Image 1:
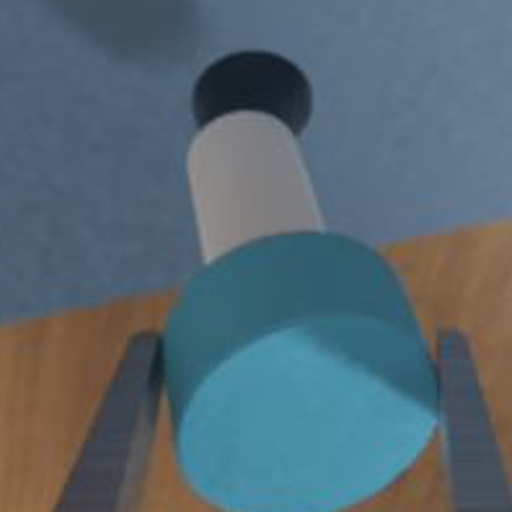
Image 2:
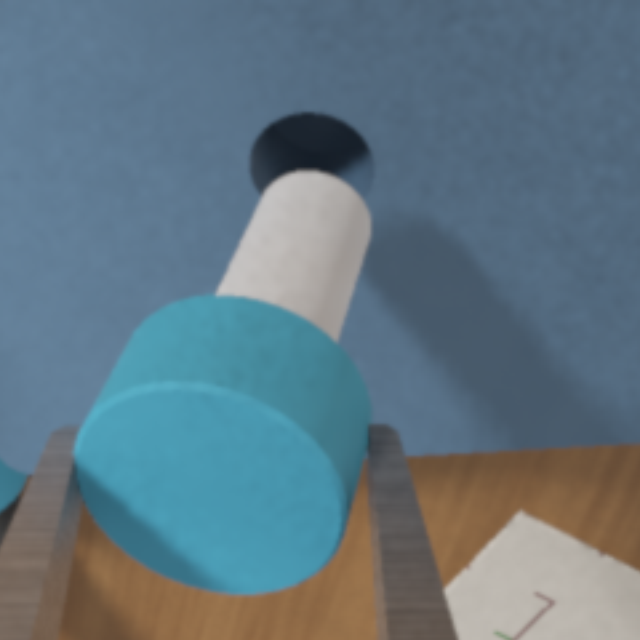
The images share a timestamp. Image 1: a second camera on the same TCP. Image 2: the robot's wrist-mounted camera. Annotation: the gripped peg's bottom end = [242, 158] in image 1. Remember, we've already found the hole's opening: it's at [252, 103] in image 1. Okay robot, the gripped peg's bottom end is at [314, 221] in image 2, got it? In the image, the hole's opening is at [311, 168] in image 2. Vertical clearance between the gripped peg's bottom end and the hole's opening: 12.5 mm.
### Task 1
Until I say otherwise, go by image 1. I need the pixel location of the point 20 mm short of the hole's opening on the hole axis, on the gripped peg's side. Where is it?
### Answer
[257, 191]

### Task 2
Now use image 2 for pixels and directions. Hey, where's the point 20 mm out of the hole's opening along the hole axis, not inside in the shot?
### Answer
[295, 258]

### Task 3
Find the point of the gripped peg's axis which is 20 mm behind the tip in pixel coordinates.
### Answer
[273, 325]

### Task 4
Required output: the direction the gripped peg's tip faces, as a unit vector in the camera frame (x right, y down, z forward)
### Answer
[0.21, -0.47, 0.86]

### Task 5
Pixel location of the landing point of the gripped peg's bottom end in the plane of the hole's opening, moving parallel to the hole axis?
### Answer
[323, 166]

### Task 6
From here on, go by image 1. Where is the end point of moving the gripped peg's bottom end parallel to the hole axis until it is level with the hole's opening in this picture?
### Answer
[240, 105]

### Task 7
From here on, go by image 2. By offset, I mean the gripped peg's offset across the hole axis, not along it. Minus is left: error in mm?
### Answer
1.5 mm

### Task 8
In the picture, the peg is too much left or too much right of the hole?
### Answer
Too much right

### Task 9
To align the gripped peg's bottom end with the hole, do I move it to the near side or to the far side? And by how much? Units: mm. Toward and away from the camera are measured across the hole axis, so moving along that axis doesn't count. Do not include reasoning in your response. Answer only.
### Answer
0.5 mm to the far side

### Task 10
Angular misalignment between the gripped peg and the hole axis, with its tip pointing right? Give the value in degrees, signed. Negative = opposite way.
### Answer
7

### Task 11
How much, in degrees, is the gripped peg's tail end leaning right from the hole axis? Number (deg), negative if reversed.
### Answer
-7
